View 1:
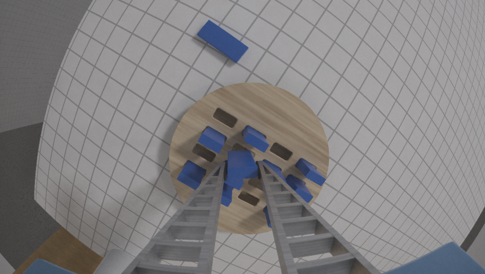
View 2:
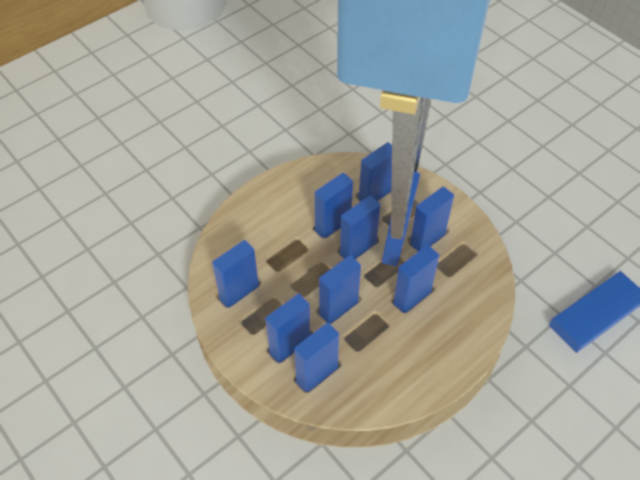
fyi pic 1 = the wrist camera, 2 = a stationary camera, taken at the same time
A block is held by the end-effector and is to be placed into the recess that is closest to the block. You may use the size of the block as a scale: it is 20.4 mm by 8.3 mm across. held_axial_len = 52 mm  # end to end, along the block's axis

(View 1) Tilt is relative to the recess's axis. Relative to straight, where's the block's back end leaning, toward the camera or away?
It's leaning toward the camera.

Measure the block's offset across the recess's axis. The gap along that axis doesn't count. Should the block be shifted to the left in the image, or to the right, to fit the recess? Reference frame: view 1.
It should be shifted to the right.

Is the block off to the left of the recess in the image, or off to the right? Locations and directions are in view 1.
It's off to the left.

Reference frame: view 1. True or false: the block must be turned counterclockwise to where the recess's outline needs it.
False

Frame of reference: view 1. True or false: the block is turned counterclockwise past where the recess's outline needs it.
True

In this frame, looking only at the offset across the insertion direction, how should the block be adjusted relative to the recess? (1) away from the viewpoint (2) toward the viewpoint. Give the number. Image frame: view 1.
1

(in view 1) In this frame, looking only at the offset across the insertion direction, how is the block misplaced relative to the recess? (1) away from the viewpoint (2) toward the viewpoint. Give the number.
2

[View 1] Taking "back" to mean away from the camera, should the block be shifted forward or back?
back

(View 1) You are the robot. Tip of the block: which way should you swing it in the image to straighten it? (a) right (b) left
a

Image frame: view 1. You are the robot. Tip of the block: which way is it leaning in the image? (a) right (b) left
b

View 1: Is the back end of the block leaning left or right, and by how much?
Right, 2°
